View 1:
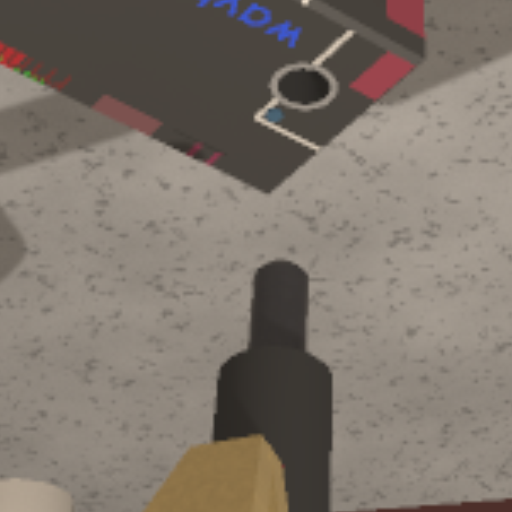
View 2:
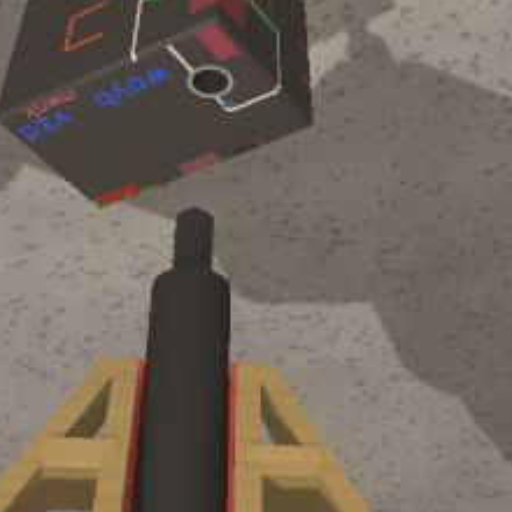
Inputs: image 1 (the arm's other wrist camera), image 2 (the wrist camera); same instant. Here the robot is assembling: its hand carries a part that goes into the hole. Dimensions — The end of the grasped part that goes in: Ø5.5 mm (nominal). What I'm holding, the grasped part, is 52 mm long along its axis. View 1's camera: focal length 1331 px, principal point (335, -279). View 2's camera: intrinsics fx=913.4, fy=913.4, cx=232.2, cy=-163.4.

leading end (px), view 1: (281, 271)
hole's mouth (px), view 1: (303, 86)
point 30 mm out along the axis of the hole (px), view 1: (291, 331)
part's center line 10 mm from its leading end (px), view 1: (276, 368)
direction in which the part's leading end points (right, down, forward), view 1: [0.02, -0.56, 0.83]
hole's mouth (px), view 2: (210, 81)
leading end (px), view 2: (195, 215)
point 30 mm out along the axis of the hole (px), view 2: (202, 249)
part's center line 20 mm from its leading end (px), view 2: (187, 357)
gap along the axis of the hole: 2.43 cm
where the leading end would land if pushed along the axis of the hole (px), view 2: (202, 85)
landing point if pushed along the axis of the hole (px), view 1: (292, 80)
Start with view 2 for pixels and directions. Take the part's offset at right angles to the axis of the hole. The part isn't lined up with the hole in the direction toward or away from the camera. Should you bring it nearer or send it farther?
Nearer
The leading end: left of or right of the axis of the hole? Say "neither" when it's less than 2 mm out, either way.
neither
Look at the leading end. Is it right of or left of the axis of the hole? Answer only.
left
